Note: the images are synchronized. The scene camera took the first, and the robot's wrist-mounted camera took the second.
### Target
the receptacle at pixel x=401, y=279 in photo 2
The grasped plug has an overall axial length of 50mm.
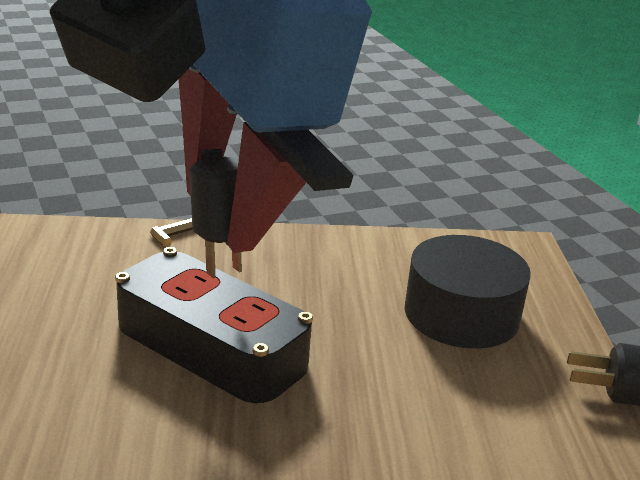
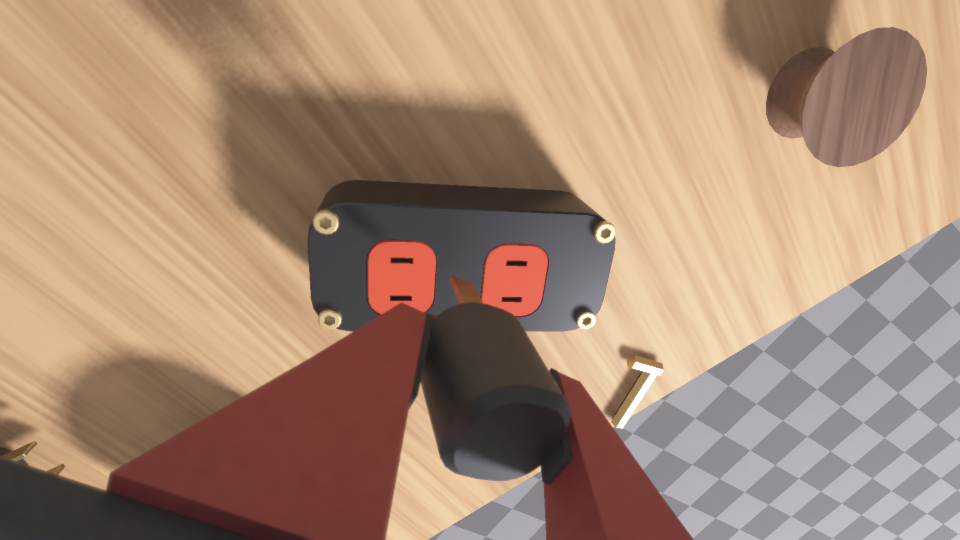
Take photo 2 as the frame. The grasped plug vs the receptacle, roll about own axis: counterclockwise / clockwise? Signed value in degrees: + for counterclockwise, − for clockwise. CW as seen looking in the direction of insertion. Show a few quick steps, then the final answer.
Across its leading end, its midline runs from [438, 319] to [461, 278]
Matched to the receptacle, that would run from [447, 320] to [452, 277]
So it's rolled about 22° clockwise
So: -22
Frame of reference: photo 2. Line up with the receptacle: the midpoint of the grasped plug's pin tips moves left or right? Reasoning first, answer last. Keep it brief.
Leading end at [450, 299], receptacle at [401, 279]
Gap along the axis ≈ 17.0 mm
Pushed straight in, it lands at [444, 273]
Its miss has a component of 43.5 px right
Scale that way ≈ 3.31 px/mm
Offset = 43.5 / 3.31 = 13.1 mm
So: Left
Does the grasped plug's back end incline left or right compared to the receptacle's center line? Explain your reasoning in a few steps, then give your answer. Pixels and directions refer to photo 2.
Leading end at [450, 299]
30 mm back along its center line: [481, 373]
If it were straight, that would be at [463, 365]
The difference has a component of 17.0 px right
At about 4.56 px/mm, that's 17.0 / 4.56 = 3.7 mm
Its back end leans asin(3.7 / 30) = 7° that way, so its leading end points left
So: Right
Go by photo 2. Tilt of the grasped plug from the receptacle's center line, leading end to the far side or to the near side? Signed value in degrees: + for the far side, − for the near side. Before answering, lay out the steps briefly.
Leading end at [450, 299]
30 mm back along its center line: [481, 373]
If it were straight, that would be at [463, 365]
The difference has a component of 11.5 px to the far side
At about 3.72 px/mm, that's 11.5 / 3.72 = 3.1 mm
Its back end leans asin(3.1 / 30) = 6° that way, so its leading end points to the near side
So: -6
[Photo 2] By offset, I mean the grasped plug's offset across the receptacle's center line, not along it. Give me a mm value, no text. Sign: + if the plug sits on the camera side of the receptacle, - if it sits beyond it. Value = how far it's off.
0.6
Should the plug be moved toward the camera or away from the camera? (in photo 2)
away from the camera
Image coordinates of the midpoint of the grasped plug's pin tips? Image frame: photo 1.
[224, 273]
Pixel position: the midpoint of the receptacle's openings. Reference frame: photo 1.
[249, 313]
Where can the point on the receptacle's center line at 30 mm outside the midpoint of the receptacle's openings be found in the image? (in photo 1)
[251, 255]
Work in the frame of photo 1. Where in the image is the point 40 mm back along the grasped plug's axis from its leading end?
[221, 186]
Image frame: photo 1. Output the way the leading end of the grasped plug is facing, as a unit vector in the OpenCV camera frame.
[-0.01, 0.93, 0.37]
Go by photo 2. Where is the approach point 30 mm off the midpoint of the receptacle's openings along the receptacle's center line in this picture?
[402, 333]
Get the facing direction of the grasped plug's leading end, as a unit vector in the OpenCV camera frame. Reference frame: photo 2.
[-0.27, -0.49, 0.83]
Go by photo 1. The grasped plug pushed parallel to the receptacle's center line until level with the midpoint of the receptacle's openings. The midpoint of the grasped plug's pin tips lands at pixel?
[223, 304]
